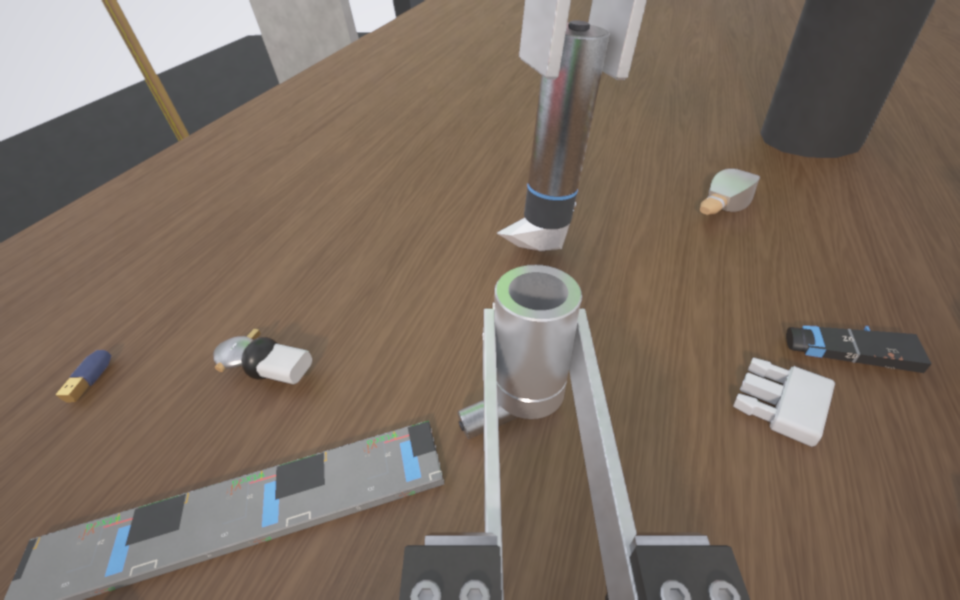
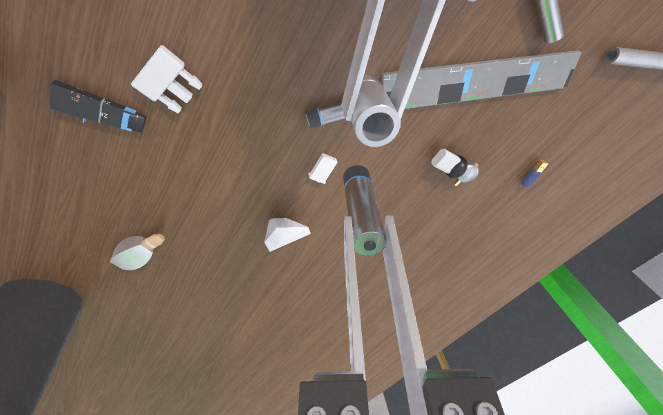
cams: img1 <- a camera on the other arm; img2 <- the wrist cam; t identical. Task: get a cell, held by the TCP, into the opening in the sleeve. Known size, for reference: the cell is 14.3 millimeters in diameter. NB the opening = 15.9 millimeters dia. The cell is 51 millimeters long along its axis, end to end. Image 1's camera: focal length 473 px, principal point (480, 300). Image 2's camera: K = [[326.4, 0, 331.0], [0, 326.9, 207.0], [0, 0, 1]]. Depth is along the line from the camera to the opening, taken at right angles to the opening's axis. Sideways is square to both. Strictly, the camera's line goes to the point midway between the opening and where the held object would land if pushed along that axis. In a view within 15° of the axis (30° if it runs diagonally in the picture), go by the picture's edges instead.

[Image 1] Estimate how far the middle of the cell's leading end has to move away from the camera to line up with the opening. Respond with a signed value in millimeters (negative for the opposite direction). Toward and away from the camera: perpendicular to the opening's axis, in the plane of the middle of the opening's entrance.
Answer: -26.8

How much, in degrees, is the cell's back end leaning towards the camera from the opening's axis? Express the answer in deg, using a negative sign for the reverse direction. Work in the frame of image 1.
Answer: 0

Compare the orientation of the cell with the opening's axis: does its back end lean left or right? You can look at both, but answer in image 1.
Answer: right
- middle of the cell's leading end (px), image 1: (547, 217)
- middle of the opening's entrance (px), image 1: (538, 290)
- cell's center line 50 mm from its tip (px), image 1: (578, 29)
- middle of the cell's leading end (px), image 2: (356, 176)
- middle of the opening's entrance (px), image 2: (378, 127)
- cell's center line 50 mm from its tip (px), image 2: (369, 244)
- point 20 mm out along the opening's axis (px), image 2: (387, 148)
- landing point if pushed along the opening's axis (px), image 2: (354, 169)
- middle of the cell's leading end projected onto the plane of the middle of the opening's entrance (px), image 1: (545, 235)
